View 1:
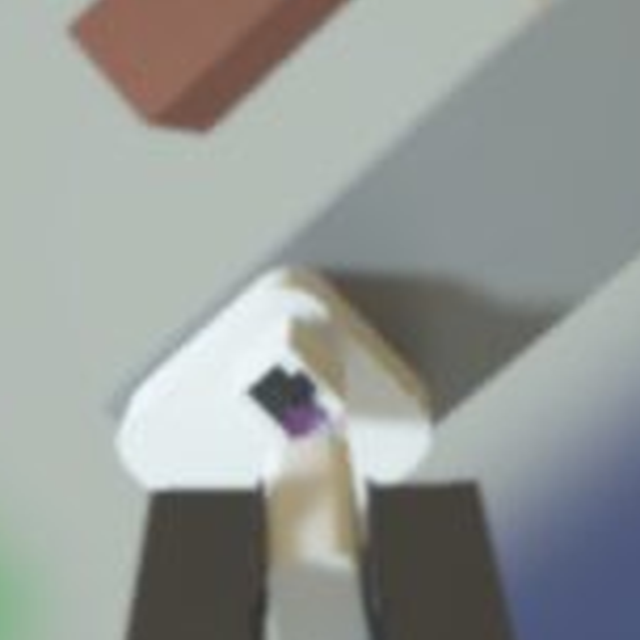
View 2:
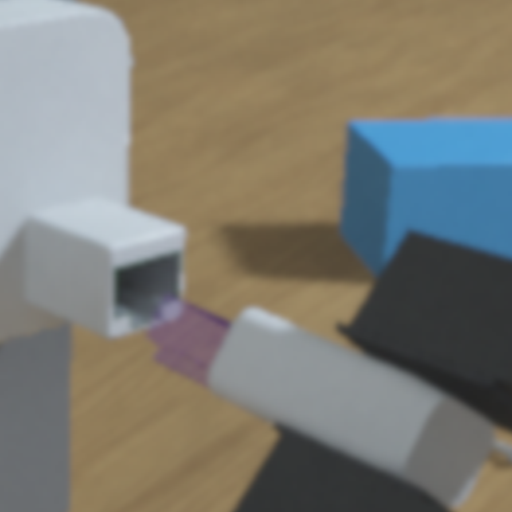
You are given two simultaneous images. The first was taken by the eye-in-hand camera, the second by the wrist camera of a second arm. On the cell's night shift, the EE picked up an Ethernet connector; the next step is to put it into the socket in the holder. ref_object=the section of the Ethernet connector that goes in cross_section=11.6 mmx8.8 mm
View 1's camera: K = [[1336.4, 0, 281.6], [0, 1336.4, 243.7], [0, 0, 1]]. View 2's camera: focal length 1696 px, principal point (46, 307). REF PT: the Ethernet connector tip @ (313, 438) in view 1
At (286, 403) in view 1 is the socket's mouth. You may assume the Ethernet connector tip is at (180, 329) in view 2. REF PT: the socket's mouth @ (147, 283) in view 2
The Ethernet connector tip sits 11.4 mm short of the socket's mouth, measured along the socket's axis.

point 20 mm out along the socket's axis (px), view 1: (281, 451)
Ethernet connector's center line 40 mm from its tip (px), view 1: (316, 573)
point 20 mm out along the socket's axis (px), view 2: (248, 324)
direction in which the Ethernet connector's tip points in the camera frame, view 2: [-0.58, -0.29, 0.76]
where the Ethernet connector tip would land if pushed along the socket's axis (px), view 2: (124, 305)
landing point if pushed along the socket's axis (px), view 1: (314, 411)
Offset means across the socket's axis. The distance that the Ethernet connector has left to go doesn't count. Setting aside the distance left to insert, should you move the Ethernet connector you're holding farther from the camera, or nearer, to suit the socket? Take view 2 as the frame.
Farther
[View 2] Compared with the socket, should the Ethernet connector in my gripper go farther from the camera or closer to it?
It should go farther from the camera.
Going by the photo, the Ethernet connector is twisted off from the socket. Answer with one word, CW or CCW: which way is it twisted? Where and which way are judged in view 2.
CW
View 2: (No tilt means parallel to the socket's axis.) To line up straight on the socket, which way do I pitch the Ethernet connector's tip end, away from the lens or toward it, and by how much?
Toward the lens, 3°
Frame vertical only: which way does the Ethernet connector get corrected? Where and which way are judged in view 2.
Toward the top
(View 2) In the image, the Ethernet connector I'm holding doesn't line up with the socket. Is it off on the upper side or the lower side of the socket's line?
lower
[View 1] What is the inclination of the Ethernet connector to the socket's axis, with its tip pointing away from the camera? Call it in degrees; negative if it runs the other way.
-2
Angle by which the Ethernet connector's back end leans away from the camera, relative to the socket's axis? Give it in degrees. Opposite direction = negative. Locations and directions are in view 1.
2
